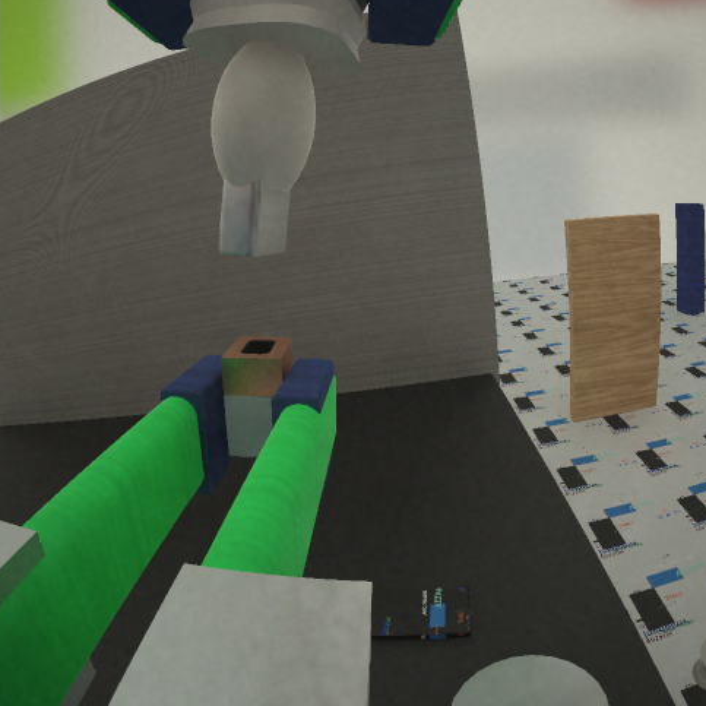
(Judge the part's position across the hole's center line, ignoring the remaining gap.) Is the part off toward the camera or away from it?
toward

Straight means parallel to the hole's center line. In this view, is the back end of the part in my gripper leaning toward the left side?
No

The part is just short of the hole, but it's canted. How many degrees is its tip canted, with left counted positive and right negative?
+4°

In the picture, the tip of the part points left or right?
left
